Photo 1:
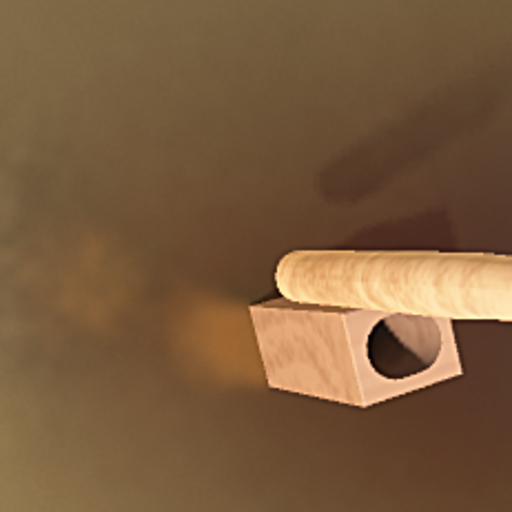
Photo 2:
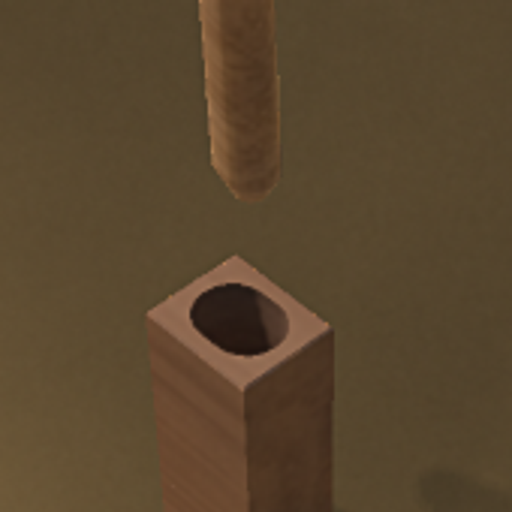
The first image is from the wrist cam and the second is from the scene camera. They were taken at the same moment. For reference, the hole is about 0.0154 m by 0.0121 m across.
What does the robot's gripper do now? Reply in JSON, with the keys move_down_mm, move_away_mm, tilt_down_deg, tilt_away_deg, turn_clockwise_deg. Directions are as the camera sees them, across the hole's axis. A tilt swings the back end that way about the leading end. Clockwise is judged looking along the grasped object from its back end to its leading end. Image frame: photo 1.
{"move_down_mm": 11.0, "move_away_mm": 21.9, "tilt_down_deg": -1, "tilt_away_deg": 1, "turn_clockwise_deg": -15}

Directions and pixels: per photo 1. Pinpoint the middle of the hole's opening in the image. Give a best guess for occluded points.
[404, 344]

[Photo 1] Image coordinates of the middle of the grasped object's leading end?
[302, 275]

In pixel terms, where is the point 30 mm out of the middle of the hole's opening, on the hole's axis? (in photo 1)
[483, 353]

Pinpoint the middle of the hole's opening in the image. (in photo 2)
[239, 319]

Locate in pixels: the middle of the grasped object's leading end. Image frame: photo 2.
[248, 186]

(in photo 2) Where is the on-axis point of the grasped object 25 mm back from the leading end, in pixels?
[239, 49]

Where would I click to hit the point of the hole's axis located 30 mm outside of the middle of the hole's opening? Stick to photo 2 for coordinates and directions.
[232, 157]

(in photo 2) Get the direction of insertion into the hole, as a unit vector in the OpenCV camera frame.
[-0.01, 0.56, 0.83]

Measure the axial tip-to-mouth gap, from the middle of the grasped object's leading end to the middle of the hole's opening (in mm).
3 mm

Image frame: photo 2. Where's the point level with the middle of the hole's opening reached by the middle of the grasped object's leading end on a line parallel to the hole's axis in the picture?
[248, 201]

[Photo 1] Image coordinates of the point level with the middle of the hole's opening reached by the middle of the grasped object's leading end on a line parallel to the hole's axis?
[295, 275]

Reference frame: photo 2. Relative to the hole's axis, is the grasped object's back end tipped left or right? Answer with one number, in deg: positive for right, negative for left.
-1.2
